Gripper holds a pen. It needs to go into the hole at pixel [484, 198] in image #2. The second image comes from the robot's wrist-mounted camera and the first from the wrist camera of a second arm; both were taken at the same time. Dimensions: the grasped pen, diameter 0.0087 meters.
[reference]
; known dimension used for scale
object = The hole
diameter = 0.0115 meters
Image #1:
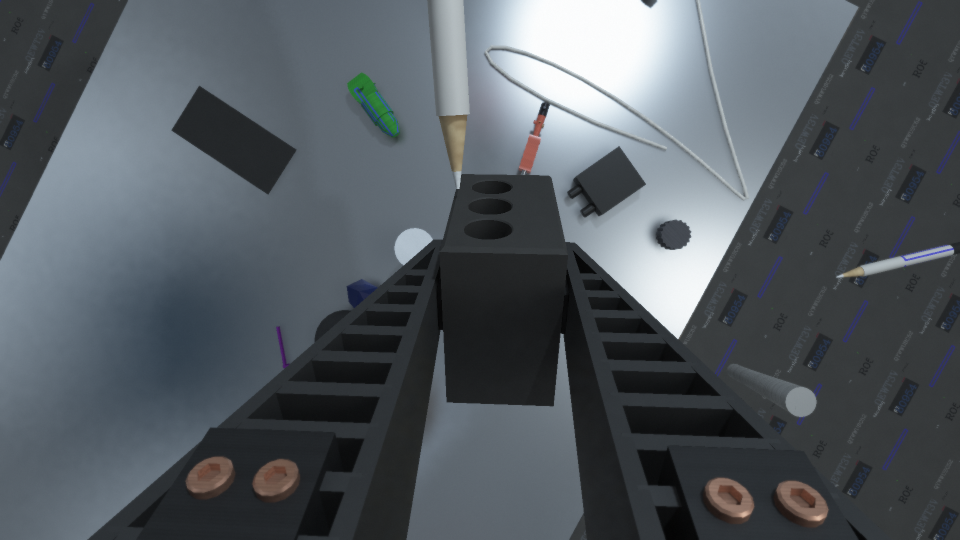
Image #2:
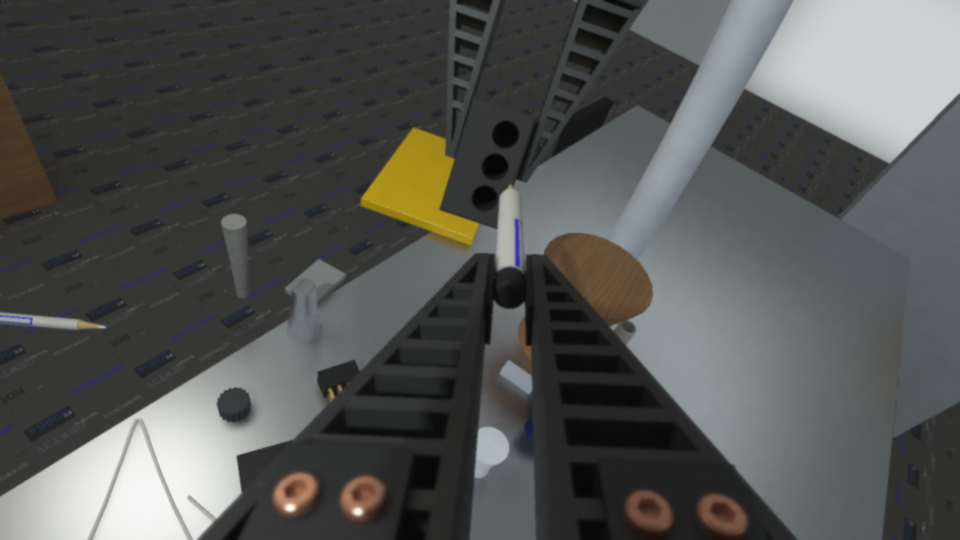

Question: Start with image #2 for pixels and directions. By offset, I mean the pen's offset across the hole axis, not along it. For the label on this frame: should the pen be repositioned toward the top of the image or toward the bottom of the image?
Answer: Bottom
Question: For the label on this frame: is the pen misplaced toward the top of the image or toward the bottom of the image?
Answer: Top
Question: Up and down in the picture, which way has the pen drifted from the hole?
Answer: Up
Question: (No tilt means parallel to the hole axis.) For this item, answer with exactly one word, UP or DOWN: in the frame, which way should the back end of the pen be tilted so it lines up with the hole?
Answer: UP
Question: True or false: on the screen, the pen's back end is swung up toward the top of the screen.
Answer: False
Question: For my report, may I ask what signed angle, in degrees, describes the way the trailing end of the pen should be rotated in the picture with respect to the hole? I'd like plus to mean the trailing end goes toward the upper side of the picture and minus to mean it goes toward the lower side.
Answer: +11.1°
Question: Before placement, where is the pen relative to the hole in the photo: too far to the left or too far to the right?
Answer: It's too far to the right.
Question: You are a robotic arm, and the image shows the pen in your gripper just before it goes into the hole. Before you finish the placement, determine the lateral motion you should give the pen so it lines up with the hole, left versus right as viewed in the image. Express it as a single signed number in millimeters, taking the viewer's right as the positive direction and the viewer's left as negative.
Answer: -11.3 mm
